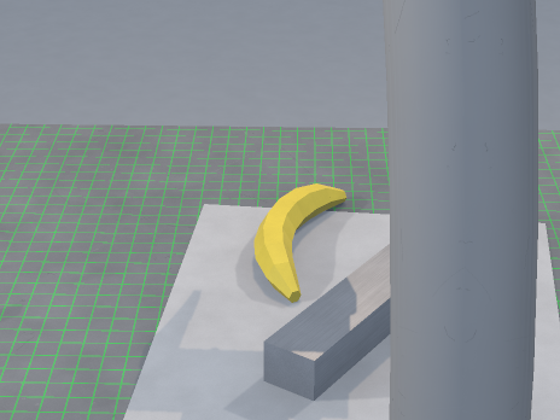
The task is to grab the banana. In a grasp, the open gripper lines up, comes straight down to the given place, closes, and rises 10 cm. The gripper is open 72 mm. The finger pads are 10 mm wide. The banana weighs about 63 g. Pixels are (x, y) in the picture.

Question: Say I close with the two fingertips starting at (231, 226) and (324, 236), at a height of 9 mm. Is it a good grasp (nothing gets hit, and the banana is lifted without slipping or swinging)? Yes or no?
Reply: Yes
